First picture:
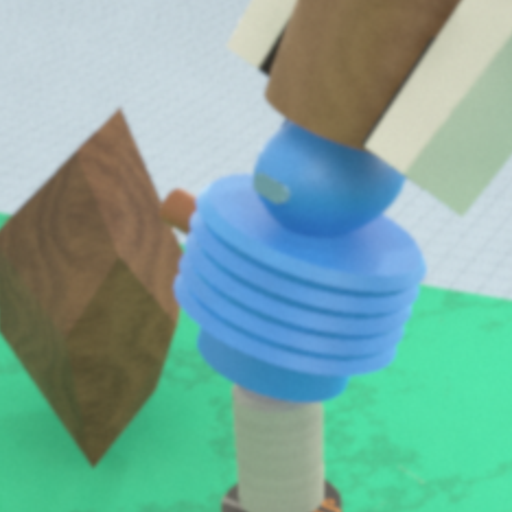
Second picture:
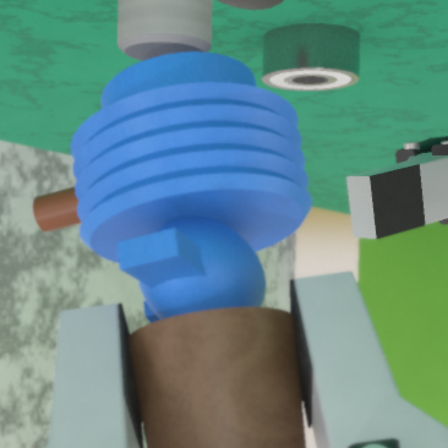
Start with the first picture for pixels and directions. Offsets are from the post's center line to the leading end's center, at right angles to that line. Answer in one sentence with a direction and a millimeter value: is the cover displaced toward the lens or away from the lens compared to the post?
It is displaced 3.3 mm toward the lens.
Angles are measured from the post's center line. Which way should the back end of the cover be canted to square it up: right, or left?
It should be canted left.
